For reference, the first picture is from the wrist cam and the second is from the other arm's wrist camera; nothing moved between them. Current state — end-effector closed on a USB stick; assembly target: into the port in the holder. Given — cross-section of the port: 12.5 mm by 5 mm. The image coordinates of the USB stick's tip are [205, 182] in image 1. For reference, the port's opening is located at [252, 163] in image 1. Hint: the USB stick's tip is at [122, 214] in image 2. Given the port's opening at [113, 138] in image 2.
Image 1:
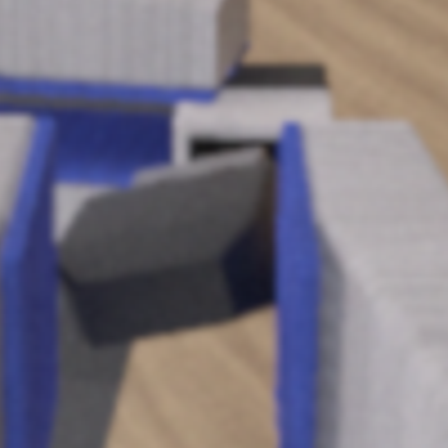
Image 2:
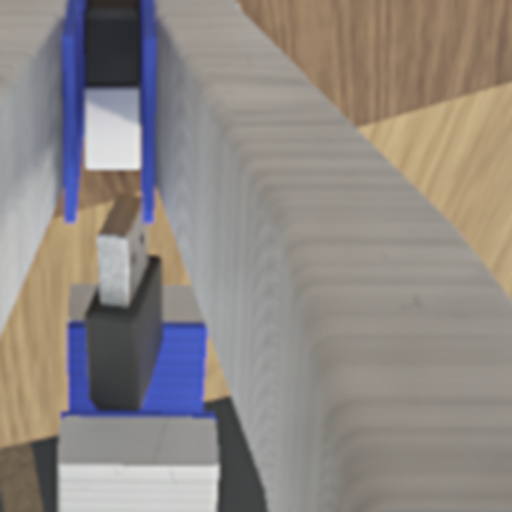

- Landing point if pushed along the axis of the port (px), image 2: [122, 155]

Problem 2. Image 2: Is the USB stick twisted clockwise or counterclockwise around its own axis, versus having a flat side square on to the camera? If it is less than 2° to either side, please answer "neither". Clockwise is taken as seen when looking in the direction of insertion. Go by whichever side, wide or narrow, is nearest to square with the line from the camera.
Counterclockwise
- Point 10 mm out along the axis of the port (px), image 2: [113, 194]
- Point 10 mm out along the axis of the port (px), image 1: [251, 195]

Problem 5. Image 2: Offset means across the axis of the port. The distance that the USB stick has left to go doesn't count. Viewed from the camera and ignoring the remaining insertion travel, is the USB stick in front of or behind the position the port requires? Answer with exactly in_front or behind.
in_front

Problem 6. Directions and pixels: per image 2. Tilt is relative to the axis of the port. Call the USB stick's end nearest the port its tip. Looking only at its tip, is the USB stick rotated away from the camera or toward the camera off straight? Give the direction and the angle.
Away from the camera, 5°

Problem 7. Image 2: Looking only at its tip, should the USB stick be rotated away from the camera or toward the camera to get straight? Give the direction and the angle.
Toward the camera, 5°
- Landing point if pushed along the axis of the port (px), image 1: [209, 149]

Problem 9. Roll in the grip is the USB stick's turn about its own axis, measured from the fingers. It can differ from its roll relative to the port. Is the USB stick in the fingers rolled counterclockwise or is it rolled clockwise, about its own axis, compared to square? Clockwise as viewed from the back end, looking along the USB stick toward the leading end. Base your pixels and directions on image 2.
Counterclockwise
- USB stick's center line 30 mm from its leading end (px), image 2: [127, 378]
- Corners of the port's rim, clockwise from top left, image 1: [188, 136], [318, 139], [317, 189], [187, 186]

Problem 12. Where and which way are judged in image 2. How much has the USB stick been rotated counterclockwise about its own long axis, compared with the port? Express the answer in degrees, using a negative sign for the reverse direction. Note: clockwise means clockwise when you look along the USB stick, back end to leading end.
14
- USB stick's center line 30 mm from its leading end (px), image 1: [159, 287]
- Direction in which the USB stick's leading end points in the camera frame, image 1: [0.13, -0.27, 0.95]
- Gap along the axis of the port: 10.6 mm
